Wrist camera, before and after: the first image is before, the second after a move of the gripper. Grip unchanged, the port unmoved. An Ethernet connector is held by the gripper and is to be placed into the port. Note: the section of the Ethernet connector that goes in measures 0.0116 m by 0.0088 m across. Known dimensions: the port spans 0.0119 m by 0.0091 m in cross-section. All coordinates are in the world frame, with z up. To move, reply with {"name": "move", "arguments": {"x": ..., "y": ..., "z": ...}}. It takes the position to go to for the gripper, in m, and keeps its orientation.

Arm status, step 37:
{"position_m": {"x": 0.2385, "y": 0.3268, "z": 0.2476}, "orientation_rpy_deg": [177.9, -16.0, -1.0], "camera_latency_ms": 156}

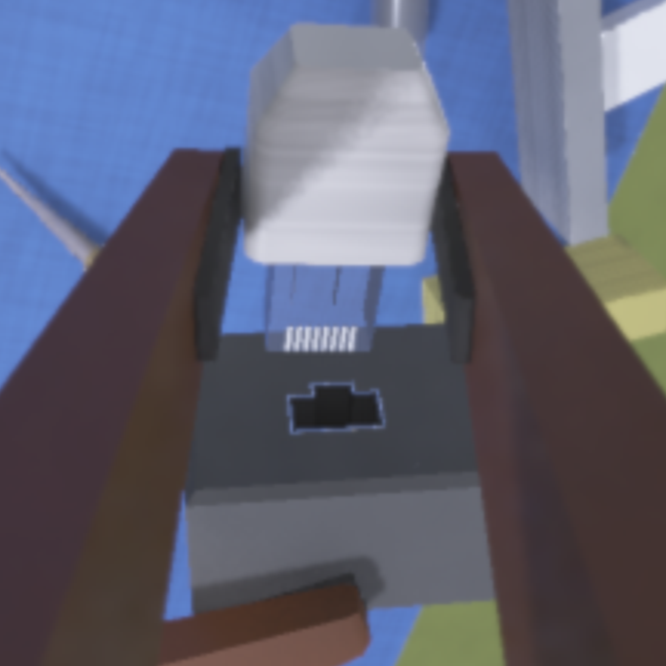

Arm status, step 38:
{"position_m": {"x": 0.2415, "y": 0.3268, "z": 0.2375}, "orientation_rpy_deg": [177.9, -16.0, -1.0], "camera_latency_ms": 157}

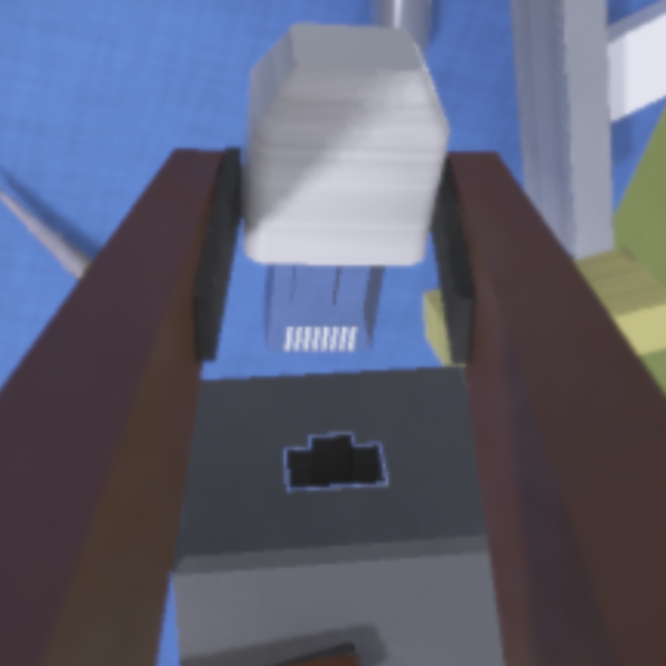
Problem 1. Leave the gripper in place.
{"name": "move", "arguments": {"x": 0.2415, "y": 0.3268, "z": 0.2375}}
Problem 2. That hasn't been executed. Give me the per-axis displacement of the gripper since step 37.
{"x": 0.0030, "y": 0.0000, "z": -0.0101}
